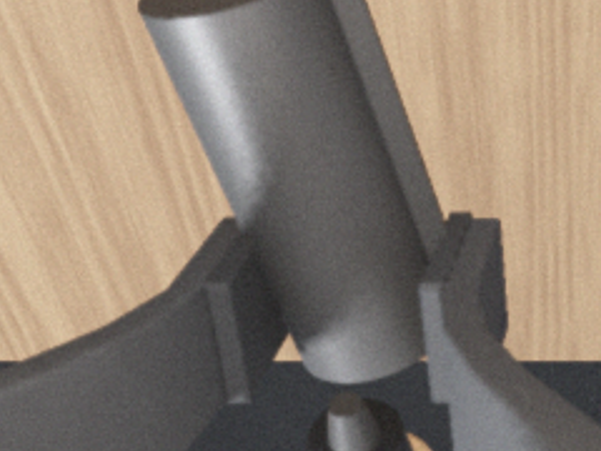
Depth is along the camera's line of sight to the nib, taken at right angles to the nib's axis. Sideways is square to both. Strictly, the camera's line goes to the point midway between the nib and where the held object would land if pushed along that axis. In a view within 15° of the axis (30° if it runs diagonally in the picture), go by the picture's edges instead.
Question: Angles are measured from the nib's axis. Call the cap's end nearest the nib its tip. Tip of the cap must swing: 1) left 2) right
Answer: 1
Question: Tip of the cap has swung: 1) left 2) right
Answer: 2
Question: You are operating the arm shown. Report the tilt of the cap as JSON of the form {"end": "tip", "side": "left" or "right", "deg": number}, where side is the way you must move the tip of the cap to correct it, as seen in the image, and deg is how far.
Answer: {"end": "tip", "side": "left", "deg": 5}
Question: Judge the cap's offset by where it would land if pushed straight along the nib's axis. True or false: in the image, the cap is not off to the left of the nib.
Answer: True
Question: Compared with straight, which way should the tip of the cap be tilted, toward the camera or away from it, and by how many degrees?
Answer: Away from the camera, 15°
